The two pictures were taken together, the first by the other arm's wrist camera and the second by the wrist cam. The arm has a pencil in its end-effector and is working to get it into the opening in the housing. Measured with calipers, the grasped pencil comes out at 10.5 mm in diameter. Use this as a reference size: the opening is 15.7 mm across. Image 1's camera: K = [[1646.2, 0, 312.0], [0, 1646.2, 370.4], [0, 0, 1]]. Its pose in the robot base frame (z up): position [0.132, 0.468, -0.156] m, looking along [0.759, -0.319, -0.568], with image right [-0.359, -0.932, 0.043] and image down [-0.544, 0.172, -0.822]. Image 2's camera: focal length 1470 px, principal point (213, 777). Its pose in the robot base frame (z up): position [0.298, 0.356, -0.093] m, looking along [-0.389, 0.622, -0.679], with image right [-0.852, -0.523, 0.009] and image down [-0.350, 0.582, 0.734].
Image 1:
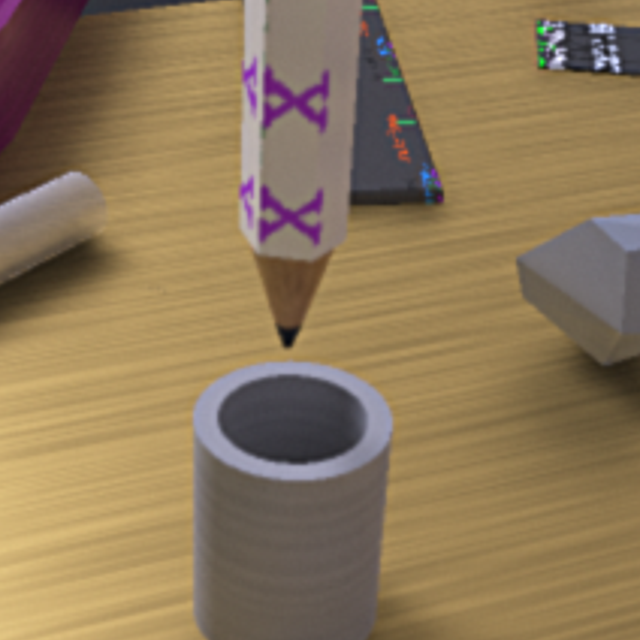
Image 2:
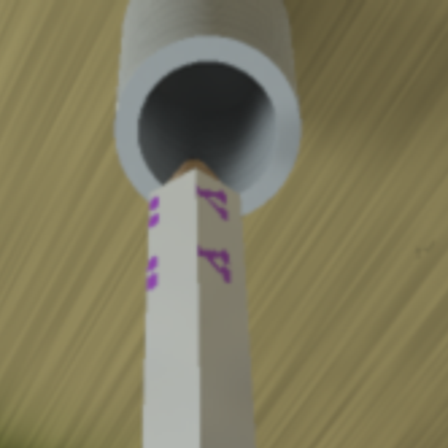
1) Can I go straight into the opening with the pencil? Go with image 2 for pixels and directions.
Yes. It's lined up and straight, so guide it straight in.
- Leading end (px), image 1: (287, 346)
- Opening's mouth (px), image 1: (293, 417)
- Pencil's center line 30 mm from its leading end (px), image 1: (300, 73)
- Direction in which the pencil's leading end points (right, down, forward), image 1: [-0.05, 0.82, 0.57]
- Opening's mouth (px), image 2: (207, 133)
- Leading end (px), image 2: (194, 160)
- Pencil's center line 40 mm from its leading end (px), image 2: (196, 363)
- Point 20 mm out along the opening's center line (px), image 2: (209, 219)
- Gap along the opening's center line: 8.0 mm
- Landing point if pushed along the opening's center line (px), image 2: (194, 128)
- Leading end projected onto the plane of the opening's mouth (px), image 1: (285, 409)

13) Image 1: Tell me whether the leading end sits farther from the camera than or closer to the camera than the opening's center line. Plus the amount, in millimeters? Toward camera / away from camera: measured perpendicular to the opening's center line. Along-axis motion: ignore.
Farther, 1.4 mm
